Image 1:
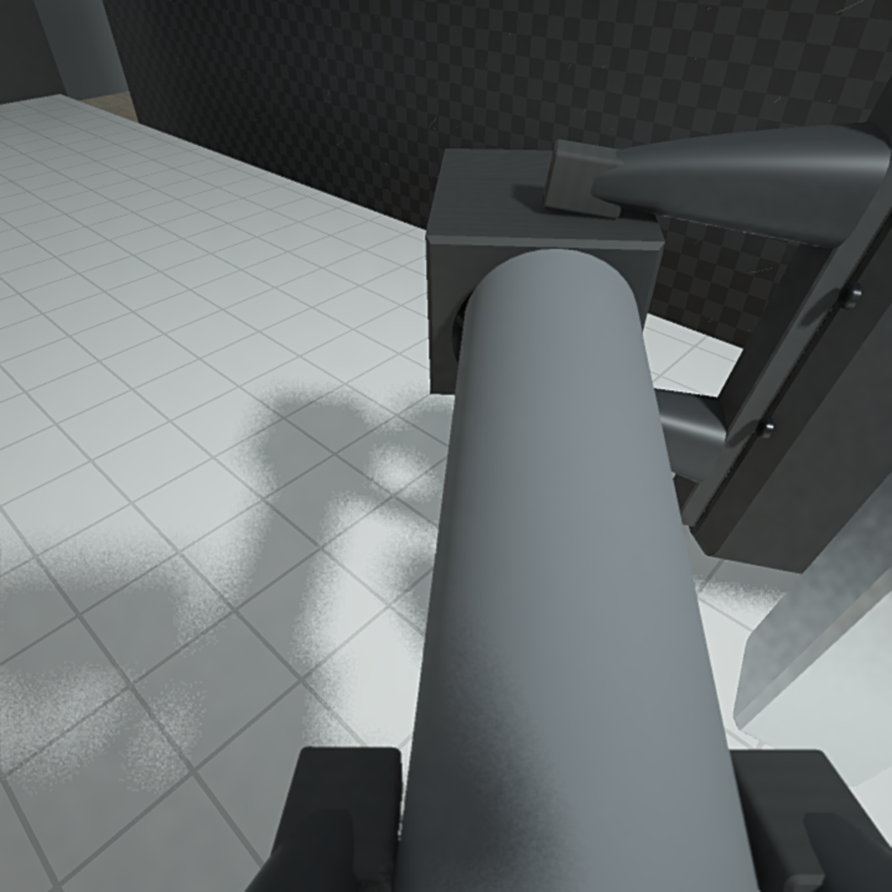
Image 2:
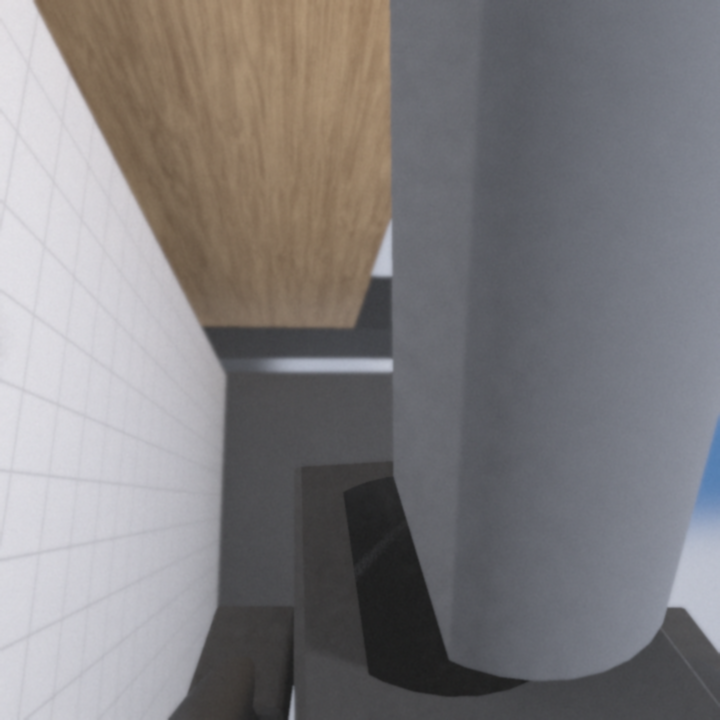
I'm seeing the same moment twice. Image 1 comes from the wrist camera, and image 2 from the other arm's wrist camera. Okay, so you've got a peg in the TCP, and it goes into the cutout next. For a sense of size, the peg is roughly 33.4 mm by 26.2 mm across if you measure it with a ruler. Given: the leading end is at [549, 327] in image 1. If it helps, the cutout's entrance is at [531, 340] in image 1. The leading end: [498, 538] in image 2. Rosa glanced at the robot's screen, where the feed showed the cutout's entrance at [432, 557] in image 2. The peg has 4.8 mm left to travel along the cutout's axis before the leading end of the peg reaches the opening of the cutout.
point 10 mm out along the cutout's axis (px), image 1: [532, 369]
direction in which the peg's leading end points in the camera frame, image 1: [0.10, -0.71, 0.69]
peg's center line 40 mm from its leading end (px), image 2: [532, 156]
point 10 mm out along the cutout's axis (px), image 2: [438, 489]
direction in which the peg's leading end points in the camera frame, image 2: [0.03, 0.92, 0.38]
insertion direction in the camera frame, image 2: [0.00, 0.92, 0.39]
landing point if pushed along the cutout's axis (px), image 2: [493, 571]
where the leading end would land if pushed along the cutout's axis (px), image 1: [548, 314]
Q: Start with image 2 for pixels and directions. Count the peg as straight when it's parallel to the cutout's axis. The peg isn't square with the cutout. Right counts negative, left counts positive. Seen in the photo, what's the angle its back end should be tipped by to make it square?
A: -2°
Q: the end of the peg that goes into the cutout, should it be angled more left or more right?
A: left
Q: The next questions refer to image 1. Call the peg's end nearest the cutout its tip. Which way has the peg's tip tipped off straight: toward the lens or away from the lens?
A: Toward the lens, by 2°.
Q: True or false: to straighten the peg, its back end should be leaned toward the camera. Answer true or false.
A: true
